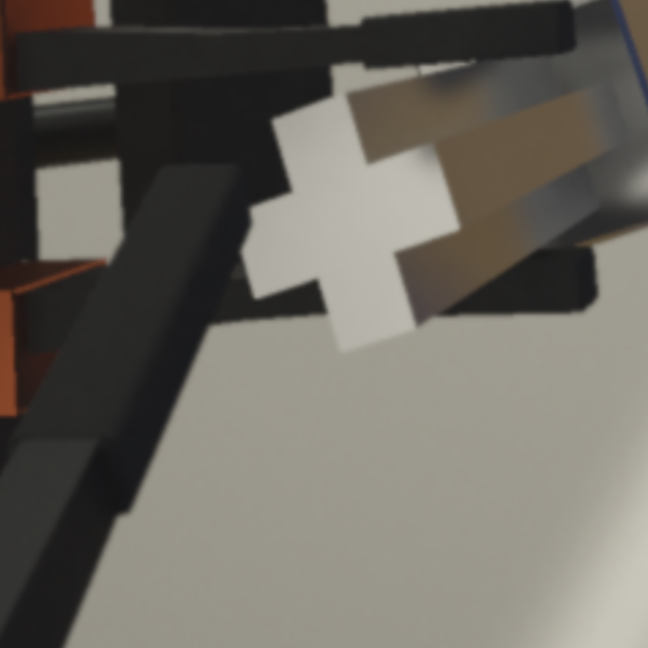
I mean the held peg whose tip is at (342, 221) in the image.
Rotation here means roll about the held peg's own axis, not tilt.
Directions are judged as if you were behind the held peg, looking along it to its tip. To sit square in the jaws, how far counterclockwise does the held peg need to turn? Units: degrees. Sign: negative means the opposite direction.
15
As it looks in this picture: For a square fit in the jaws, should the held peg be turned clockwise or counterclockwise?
Clockwise
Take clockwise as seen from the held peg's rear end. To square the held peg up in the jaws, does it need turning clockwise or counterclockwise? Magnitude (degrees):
Counterclockwise, 15°
